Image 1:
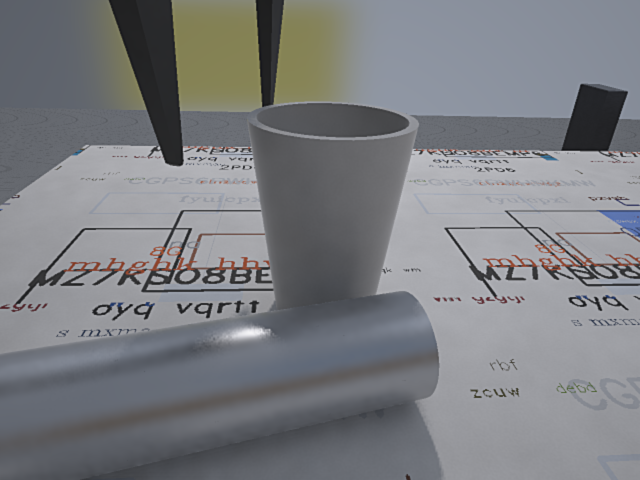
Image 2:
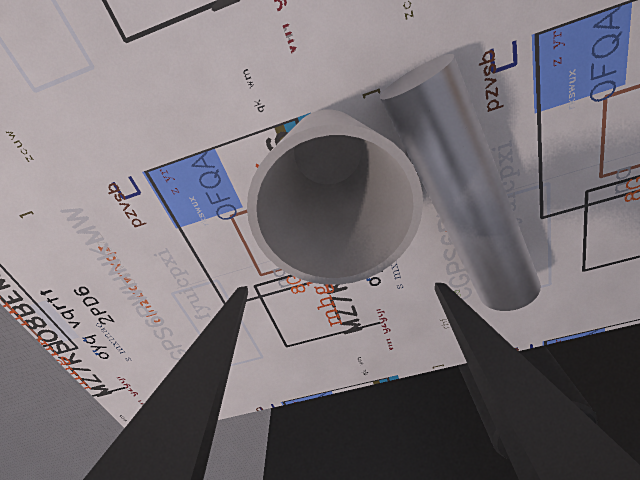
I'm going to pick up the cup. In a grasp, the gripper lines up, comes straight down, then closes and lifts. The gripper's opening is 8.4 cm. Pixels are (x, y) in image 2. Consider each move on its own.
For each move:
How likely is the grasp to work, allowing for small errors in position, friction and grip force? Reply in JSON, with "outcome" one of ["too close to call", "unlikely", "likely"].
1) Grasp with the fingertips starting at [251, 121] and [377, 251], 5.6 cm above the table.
{"outcome": "likely"}
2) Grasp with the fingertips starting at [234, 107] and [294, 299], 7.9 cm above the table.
{"outcome": "unlikely"}
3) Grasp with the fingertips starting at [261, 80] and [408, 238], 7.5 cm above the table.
{"outcome": "too close to call"}
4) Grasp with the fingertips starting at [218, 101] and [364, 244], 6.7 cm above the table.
{"outcome": "unlikely"}
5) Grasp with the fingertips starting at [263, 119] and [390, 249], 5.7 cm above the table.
{"outcome": "likely"}
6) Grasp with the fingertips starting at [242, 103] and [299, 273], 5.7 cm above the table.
{"outcome": "unlikely"}
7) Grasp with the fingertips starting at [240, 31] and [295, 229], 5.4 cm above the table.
{"outcome": "unlikely"}
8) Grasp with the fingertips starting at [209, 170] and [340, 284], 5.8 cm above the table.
{"outcome": "unlikely"}
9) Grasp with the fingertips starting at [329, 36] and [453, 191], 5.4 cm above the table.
{"outcome": "unlikely"}
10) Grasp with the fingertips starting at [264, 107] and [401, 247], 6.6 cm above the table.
{"outcome": "likely"}
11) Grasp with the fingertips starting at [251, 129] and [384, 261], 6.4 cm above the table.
{"outcome": "likely"}
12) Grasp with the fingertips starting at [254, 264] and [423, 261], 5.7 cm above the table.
{"outcome": "unlikely"}
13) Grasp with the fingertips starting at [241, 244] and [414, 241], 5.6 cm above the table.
{"outcome": "unlikely"}
